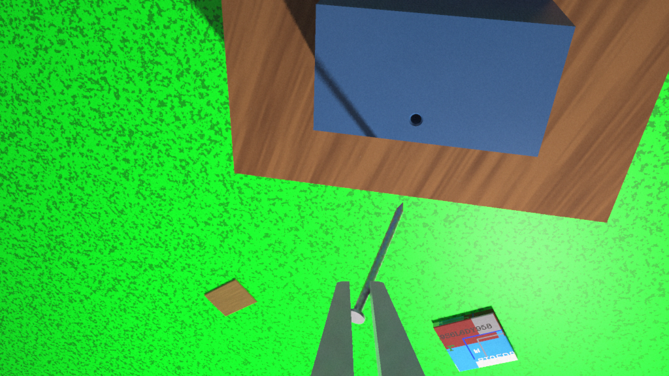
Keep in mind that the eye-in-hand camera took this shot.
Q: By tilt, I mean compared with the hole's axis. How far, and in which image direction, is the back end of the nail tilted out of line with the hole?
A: 11° to the left
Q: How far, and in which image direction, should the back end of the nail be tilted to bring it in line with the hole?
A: 11° to the right
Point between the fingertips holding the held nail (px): (359, 287)
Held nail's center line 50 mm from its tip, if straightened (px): (391, 290)
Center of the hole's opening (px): (415, 119)
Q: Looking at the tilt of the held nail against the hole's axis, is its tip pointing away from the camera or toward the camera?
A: Toward
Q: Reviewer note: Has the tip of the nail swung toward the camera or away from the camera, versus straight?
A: The tip has swung 11° toward the camera.
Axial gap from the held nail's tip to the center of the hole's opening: 9.7 mm
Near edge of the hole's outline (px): (416, 114)
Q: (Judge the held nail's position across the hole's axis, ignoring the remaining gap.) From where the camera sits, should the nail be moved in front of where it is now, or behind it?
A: in front
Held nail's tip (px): (402, 202)
